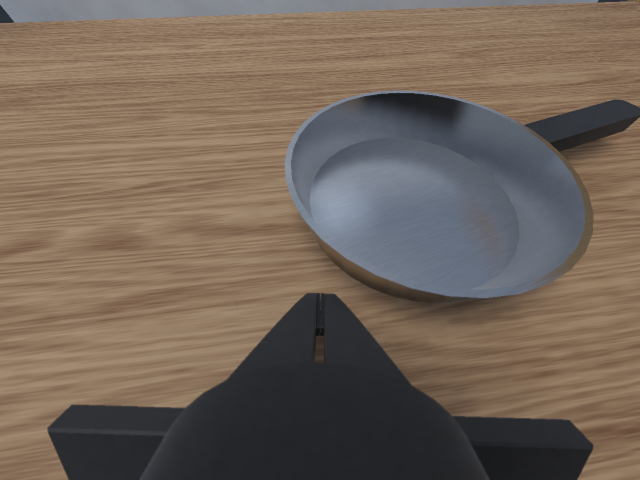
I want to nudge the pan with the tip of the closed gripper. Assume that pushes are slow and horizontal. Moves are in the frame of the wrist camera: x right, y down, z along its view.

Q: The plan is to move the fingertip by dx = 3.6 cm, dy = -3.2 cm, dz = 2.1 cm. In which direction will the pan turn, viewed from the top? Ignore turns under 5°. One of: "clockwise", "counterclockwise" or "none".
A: none

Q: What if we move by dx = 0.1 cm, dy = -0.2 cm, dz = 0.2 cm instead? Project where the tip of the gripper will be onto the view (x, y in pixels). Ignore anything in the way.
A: (322, 291)
